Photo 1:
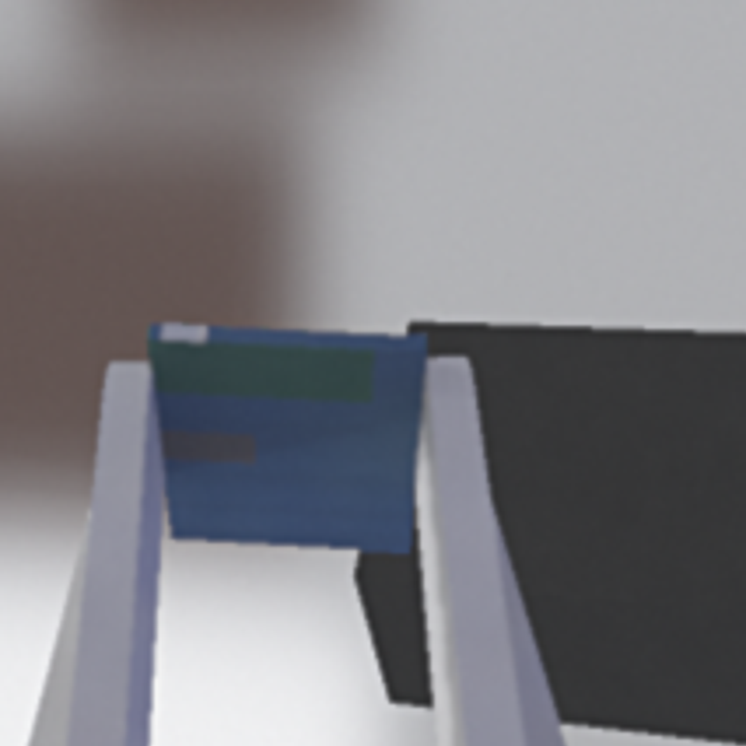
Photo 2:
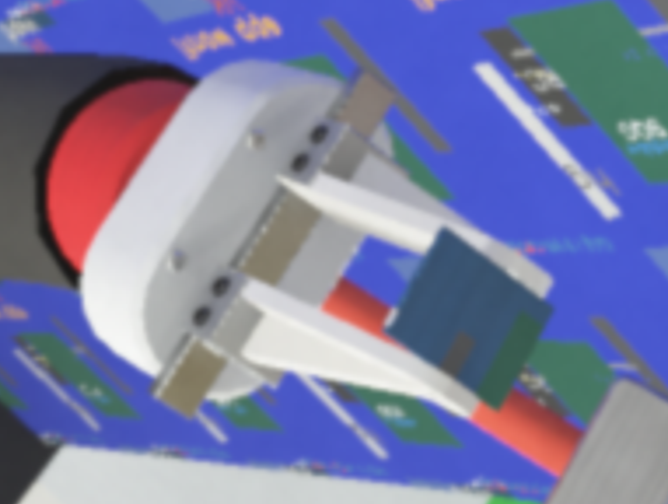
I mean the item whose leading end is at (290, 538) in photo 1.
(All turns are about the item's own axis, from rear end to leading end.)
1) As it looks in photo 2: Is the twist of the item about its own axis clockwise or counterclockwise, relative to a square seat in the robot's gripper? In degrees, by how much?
Counterclockwise, 4°
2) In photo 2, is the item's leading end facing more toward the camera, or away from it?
Toward
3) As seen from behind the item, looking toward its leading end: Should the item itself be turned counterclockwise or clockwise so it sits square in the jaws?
Counterclockwise
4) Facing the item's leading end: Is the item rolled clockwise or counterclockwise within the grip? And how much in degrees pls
Counterclockwise, 4°
